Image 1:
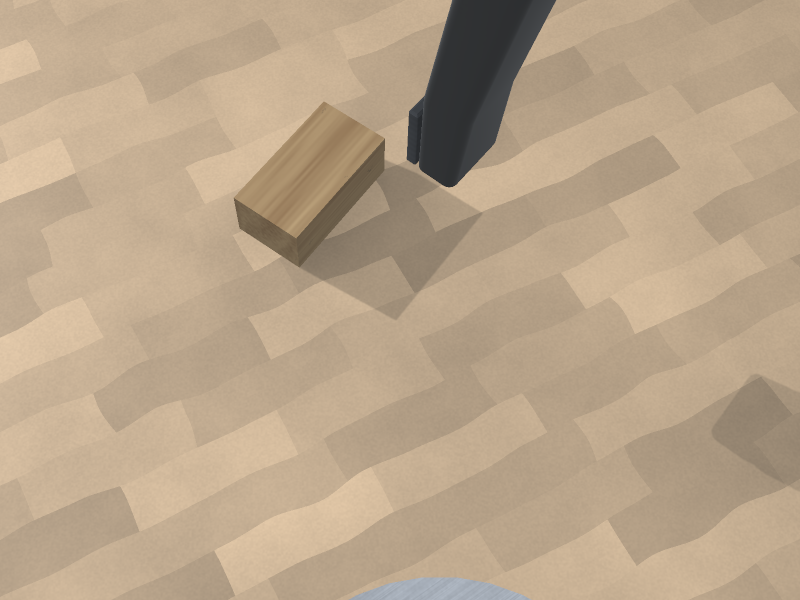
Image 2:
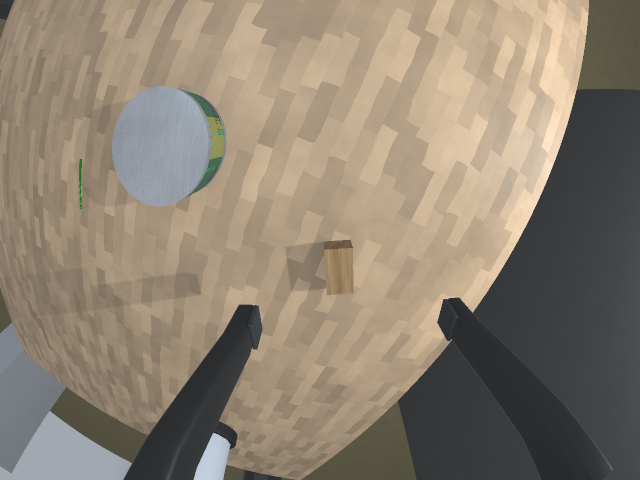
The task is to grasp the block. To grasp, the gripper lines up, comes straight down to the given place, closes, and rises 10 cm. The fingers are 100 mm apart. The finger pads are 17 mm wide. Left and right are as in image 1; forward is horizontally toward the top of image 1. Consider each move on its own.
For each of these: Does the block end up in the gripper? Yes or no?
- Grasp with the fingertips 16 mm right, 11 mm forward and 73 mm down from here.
Yes
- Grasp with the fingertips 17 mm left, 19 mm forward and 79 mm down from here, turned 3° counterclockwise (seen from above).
Yes
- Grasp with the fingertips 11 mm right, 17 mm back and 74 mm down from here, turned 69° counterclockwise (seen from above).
No
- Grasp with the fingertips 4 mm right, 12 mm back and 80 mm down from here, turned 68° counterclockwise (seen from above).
No
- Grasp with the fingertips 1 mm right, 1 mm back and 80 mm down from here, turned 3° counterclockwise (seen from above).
Yes
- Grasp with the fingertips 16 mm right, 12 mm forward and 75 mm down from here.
Yes
